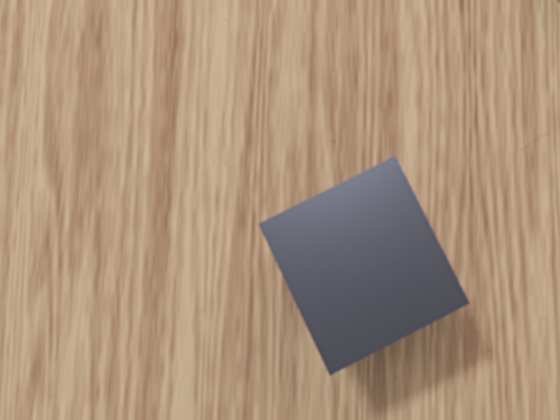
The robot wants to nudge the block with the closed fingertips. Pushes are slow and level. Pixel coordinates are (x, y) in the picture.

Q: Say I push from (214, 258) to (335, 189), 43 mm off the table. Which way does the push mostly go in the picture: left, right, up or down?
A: right

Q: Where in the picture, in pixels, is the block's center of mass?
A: (368, 262)

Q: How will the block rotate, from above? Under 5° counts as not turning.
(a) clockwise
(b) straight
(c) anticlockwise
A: a
